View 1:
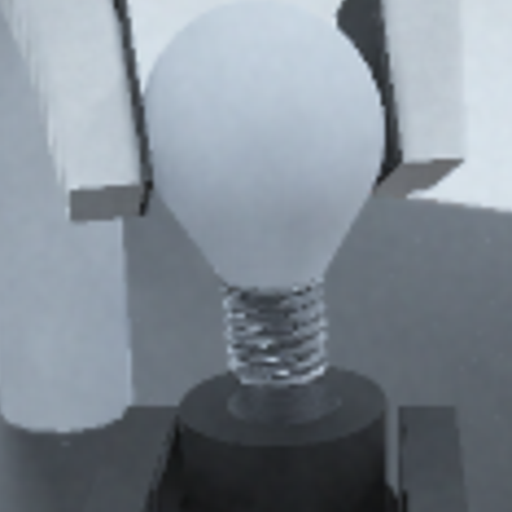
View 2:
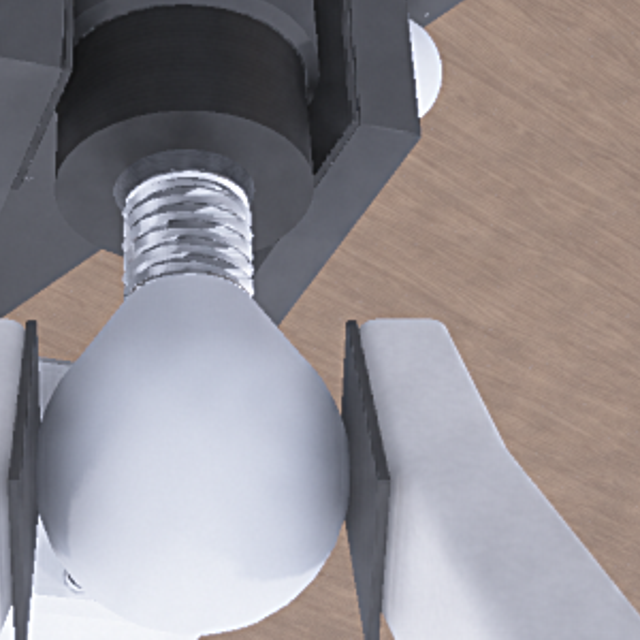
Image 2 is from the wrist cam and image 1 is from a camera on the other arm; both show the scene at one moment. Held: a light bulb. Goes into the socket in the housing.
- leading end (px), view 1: (278, 370)
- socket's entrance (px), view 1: (283, 401)
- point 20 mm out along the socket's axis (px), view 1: (273, 234)
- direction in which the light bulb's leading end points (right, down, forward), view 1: [0.02, 0.88, 0.47]
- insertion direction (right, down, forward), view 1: [0.01, 0.88, 0.48]
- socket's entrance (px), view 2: (184, 192)
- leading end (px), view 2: (186, 203)
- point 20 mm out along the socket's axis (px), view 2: (188, 374)
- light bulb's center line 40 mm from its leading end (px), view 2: (194, 614)
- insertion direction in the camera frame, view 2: [-0.01, -0.77, 0.64]
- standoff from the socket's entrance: 0.31 cm
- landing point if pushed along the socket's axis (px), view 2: (186, 177)
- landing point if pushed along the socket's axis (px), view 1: (279, 394)
